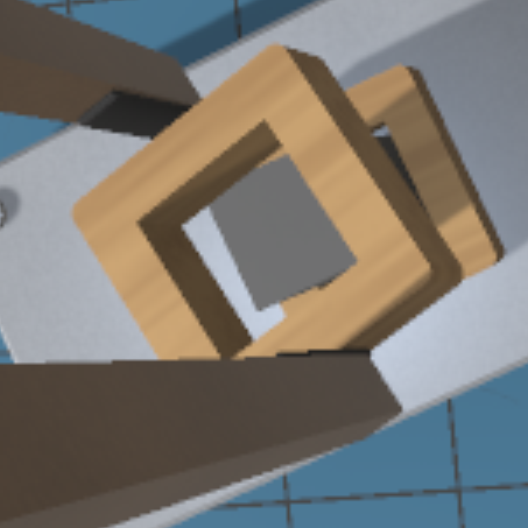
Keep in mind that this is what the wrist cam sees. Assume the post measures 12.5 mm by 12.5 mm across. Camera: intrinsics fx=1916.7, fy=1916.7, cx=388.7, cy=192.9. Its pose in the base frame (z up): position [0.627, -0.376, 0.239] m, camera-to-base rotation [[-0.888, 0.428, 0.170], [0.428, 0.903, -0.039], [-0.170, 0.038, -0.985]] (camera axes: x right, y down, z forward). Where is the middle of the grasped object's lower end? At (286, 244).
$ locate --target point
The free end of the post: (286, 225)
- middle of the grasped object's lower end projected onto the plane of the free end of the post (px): (311, 237)
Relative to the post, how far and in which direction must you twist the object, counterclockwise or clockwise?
Twist it 11° clockwise.
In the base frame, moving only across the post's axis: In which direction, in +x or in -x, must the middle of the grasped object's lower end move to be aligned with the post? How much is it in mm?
+x, 1.7 mm
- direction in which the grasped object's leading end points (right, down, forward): [0.35, 0.06, 0.93]
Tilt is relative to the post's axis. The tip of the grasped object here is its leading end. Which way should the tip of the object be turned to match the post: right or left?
Left
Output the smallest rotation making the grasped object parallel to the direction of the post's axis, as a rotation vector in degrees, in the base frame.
[-10, -7, 0]
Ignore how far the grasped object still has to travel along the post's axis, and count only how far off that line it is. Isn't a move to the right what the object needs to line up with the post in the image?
No
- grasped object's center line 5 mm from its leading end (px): (263, 242)
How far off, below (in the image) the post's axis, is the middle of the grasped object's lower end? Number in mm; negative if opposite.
1.1
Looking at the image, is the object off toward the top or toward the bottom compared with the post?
It's off toward the bottom of the image.
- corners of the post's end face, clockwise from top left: (202, 194), (316, 138), (372, 257), (257, 312)
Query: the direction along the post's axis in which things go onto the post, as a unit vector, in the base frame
[0.00, 0.00, -1.00]
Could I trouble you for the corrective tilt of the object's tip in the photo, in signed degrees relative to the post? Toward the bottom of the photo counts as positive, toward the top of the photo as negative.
-5°
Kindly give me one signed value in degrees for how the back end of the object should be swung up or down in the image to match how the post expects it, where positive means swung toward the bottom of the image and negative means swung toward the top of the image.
+5°
